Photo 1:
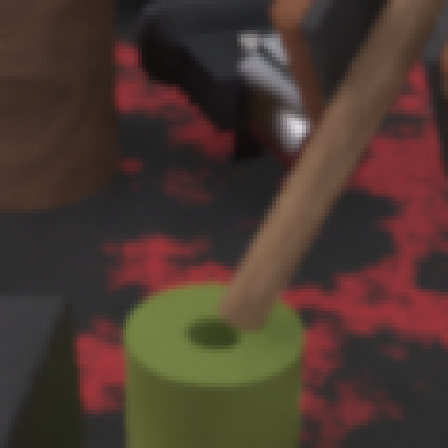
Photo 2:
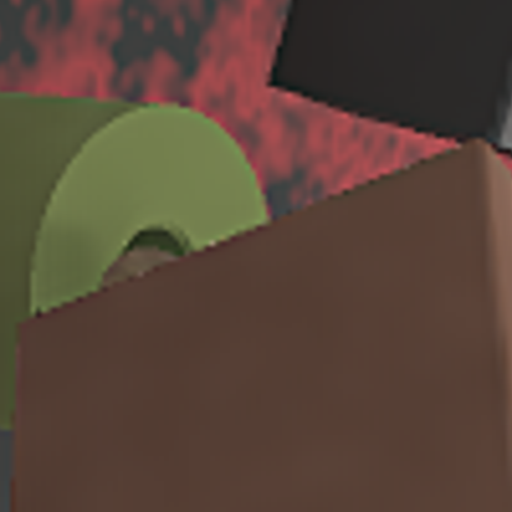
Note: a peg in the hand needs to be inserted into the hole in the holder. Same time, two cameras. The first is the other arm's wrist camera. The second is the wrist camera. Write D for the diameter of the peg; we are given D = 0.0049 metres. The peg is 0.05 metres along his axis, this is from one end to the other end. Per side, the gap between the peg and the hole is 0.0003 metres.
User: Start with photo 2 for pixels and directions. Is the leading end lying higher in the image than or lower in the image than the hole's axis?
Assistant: Lower
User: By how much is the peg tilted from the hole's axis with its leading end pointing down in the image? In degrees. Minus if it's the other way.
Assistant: -7
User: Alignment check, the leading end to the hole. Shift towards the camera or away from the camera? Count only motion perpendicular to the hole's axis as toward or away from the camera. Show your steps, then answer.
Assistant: Photo 2: leading end at (143, 296), hole at (157, 281)
Photo 1: leading end at (239, 317), hole at (215, 332)
Let g be the gap along the axis, d the offset away from photo 2's camera, and s the offset downward in photo 2
s ≈ 0.8 mm
In photo 2 it looks -0.5 mm out along the axis: 0.74 g + 0.68 d = -0.5
In photo 1 it looks 2.3 mm across the axis (right is positive): -1.0 d + 0.04 s = 2.3
Solving: g = 1.4 mm, d = -2.3 mm
Answer: Away
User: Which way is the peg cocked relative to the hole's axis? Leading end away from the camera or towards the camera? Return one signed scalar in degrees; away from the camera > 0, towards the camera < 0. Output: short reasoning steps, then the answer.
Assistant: If it were straight, the peg would be seen about 47° from end-on
It's seen about 23° from end-on
Its tail end leans 47 - 23 = 24° towards the camera, so its leading end points away from the camera
Answer: 24
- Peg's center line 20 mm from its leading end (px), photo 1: (334, 152)
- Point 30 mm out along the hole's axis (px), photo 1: (220, 57)
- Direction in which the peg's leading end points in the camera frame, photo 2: [-0.38, -0.22, 0.90]
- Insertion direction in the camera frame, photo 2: [-0.74, -0.14, 0.66]
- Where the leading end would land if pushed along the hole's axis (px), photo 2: (123, 293)
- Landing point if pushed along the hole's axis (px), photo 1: (239, 328)
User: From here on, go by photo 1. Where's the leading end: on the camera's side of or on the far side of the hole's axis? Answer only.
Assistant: Far side
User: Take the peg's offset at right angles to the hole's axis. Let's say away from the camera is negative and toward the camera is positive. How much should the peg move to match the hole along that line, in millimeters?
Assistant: +0.8 mm
